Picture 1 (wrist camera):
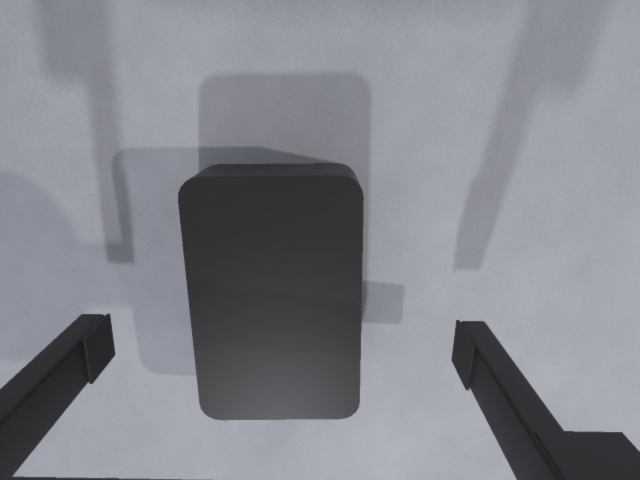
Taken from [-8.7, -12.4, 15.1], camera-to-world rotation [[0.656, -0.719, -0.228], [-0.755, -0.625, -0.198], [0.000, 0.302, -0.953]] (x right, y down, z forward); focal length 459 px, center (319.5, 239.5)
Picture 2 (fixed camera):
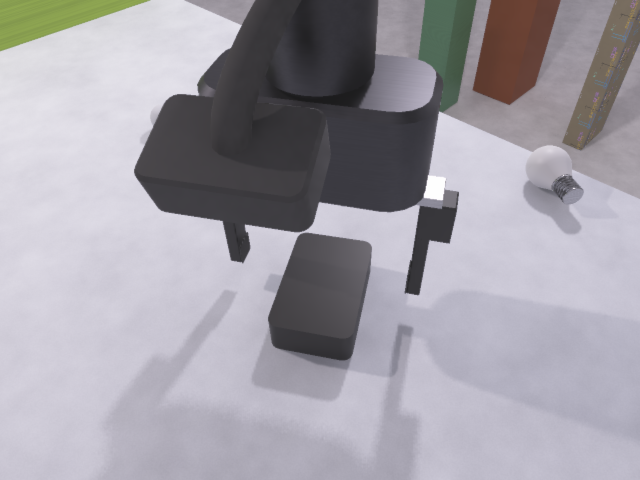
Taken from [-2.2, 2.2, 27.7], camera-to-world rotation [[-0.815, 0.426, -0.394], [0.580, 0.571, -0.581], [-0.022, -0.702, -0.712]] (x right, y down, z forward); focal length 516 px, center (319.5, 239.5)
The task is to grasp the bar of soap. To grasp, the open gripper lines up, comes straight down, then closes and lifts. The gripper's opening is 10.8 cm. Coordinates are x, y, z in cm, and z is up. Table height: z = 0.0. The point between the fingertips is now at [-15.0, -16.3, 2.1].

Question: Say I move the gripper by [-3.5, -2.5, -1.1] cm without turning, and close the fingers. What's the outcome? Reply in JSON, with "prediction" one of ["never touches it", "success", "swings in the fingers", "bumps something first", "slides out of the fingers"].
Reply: {"prediction": "never touches it"}

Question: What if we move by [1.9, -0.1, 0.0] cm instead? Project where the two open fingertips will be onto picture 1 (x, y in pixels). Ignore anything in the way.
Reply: [151, 294] and [501, 300]

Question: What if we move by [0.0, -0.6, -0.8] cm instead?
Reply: [138, 333] and [459, 339]
